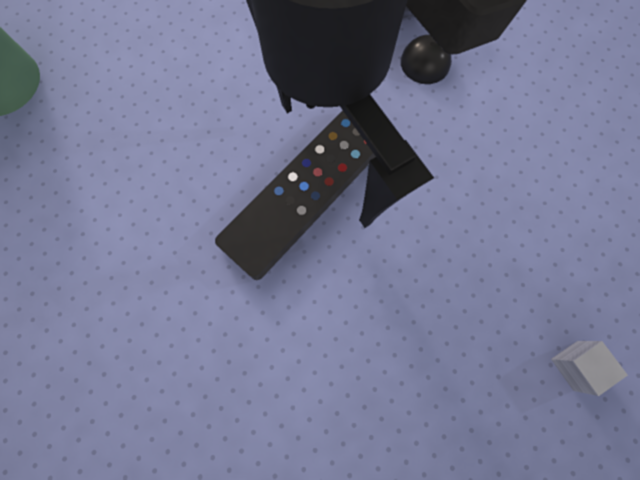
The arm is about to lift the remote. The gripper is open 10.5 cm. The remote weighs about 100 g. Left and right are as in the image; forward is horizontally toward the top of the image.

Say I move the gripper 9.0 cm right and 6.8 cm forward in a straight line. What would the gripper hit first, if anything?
Nothing
